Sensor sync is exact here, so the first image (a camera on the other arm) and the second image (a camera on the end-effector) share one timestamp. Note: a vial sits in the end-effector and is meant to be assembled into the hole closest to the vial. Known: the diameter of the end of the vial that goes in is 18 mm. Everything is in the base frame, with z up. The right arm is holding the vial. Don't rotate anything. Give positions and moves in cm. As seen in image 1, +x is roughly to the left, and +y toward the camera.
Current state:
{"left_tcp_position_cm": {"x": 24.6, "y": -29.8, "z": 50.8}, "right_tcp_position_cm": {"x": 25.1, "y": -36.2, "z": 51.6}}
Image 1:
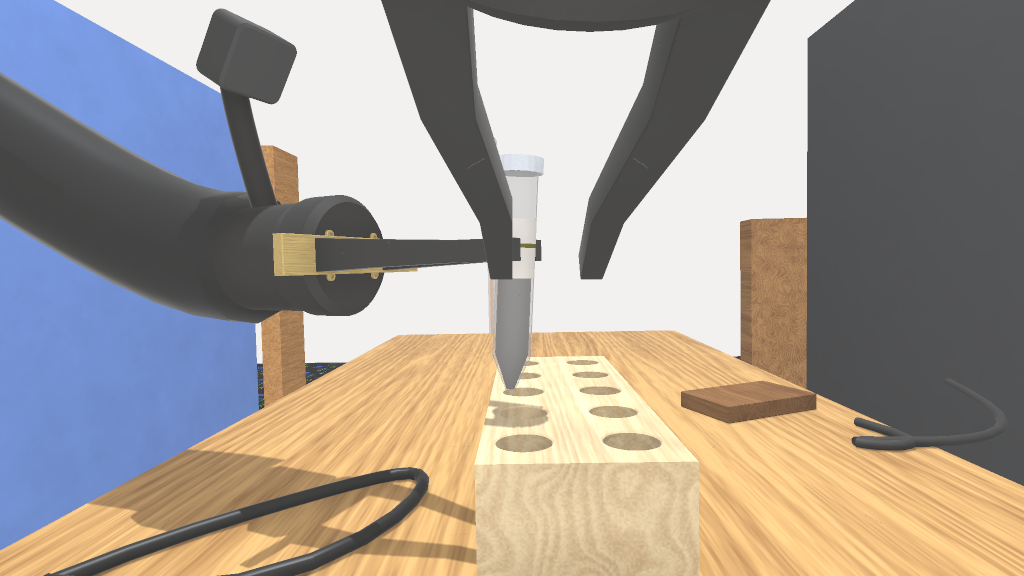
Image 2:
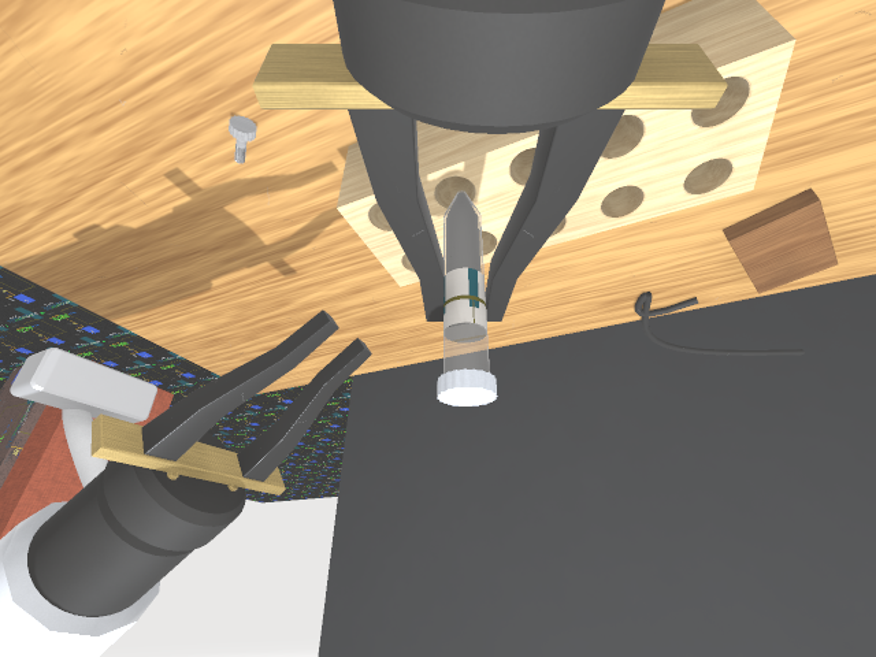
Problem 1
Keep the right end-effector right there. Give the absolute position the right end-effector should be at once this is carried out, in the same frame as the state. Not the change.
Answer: {"x": 25.1, "y": -36.2, "z": 51.6}
